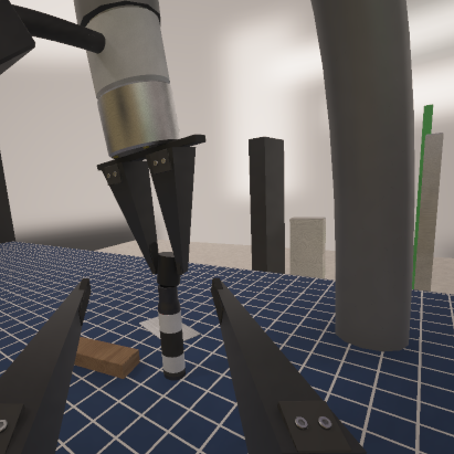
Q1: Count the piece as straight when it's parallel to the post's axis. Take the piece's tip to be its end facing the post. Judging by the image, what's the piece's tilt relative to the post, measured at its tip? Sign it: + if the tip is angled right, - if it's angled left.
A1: -8.1°
